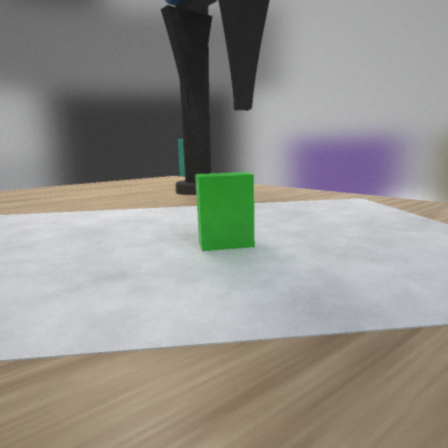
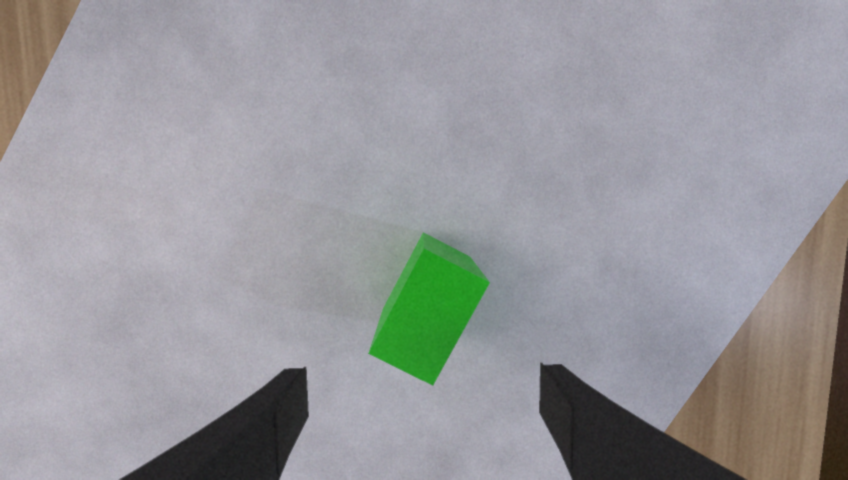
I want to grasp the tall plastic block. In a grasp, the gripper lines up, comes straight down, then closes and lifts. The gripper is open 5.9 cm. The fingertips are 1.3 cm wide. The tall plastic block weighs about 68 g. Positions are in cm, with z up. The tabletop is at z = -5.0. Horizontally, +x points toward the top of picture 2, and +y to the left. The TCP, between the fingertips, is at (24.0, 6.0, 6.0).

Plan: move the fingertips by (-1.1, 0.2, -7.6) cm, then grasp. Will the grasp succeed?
Yes

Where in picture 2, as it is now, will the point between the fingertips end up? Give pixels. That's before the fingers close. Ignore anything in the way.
(417, 330)

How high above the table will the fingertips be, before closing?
3.4 cm

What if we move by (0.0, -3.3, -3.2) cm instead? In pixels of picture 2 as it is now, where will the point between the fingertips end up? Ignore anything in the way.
(520, 343)

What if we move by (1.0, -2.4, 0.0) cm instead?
(520, 351)
